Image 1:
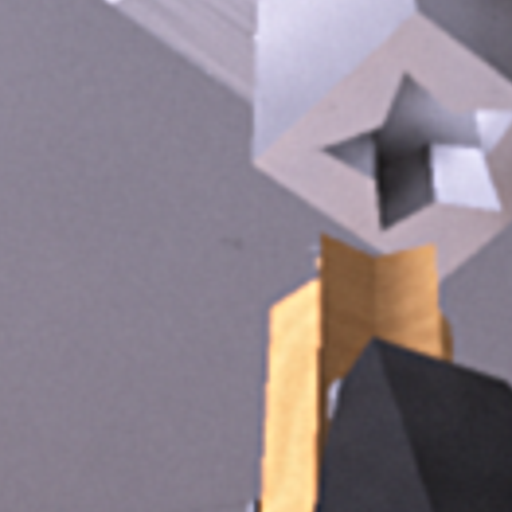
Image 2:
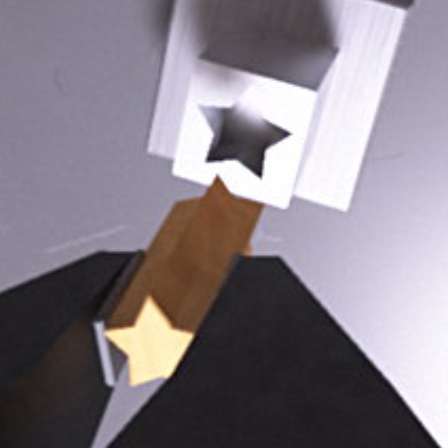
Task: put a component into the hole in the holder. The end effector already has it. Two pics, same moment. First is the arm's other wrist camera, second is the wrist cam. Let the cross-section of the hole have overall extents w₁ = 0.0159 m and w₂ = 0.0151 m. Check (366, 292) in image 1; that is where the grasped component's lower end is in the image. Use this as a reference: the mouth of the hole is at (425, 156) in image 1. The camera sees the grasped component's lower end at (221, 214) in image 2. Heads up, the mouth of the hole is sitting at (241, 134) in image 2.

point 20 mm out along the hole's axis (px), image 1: (442, 329)
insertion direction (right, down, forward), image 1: [-0.03, -0.48, 0.88]
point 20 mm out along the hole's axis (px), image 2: (205, 187)
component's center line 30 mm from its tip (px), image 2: (162, 335)
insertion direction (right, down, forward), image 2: [0.07, -0.45, 0.89]
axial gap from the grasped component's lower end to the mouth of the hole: 17.4 mm
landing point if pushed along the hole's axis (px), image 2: (250, 166)
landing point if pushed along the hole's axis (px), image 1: (359, 144)
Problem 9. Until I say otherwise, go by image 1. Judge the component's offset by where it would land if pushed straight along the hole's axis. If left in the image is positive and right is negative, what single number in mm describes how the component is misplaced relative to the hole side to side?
+5.0 mm
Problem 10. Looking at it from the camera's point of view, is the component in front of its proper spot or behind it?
front
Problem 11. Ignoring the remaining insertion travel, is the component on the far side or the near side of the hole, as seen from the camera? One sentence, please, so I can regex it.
It is on the near side.
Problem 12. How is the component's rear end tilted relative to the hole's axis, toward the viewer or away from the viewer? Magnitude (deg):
away, 1°
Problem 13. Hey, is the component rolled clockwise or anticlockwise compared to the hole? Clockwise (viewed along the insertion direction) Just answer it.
anticlockwise
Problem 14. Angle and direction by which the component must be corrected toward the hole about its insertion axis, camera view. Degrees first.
16° clockwise
